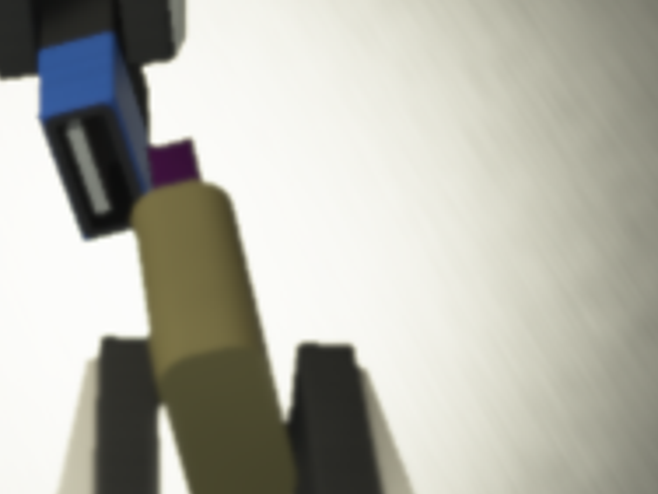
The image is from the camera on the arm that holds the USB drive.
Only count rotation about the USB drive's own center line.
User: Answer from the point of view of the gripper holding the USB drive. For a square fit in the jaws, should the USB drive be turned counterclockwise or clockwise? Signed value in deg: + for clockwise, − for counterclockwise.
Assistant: 15
